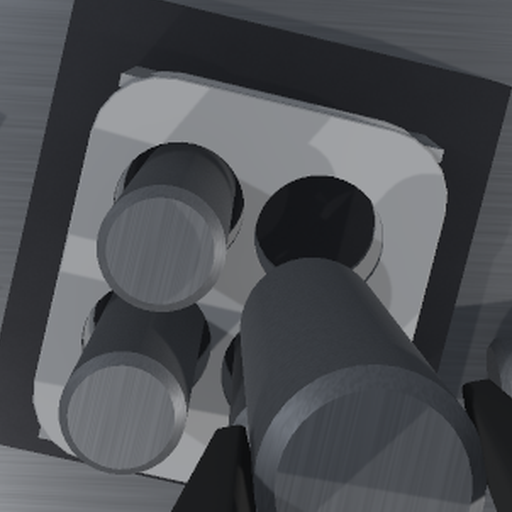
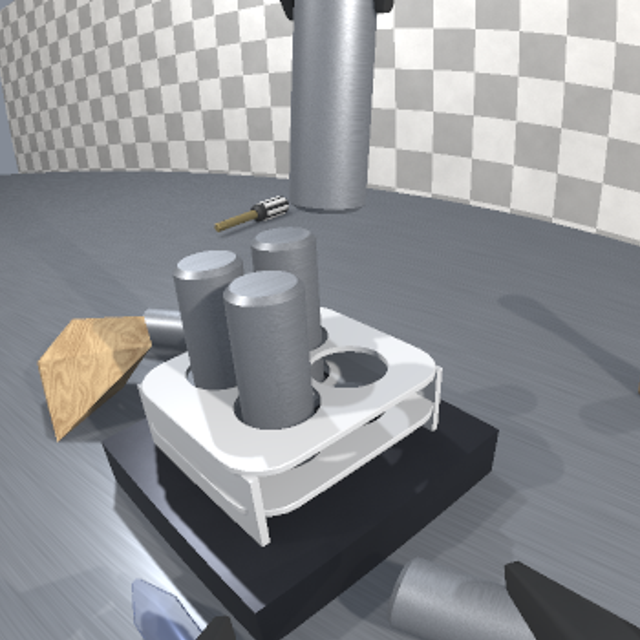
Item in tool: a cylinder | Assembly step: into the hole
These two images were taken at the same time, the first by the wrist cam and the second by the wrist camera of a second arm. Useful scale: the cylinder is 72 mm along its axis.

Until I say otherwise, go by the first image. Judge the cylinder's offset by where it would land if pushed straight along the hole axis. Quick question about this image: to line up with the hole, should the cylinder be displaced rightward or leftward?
It should be displaced rightward.

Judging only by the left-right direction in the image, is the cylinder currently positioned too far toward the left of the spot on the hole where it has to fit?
Yes

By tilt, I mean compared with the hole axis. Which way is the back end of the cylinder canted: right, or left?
It's canted right.

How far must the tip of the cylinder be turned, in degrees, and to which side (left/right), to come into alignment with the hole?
2 degrees, right

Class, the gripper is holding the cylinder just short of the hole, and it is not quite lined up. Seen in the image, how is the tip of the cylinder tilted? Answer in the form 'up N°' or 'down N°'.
down 5°

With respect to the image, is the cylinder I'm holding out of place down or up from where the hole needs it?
down

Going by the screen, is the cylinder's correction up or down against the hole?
The correction is up on the screen.
